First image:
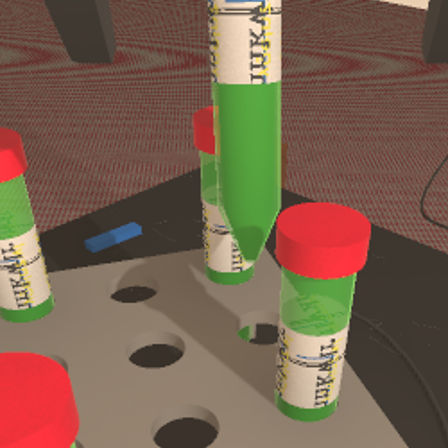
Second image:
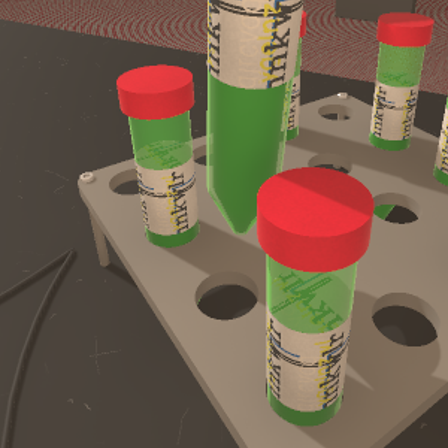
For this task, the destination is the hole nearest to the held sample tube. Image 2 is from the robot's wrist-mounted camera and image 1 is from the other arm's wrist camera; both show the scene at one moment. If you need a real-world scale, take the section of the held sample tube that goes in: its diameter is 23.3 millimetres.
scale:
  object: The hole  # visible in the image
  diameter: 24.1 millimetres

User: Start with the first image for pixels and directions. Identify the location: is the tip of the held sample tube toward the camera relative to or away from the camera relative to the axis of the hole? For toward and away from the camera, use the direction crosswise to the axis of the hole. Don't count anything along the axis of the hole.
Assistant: away
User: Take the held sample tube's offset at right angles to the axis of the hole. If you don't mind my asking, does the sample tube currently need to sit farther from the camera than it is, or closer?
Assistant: closer
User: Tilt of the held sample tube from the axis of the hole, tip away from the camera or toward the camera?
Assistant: toward
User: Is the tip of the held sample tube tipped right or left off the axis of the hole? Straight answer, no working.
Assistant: right
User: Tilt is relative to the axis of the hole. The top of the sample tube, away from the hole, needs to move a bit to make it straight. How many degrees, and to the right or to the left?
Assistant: 2° to the right
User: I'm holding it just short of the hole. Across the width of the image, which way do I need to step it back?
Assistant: To the right.
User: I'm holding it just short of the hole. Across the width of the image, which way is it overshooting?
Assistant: To the left.
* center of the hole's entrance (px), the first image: [263, 327]
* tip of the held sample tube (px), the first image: [250, 260]
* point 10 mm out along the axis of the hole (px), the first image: [263, 307]
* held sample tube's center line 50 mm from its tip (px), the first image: [247, 125]
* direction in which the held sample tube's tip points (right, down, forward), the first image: [0.01, 0.85, 0.53]
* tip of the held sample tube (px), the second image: [240, 228]
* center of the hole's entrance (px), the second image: [226, 294]
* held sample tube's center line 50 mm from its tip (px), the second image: [248, 110]
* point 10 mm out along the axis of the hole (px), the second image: [225, 274]
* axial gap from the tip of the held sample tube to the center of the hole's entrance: 31.6 mm
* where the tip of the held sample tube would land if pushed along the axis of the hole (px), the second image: [242, 294]
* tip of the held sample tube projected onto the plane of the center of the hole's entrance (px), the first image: [249, 324]
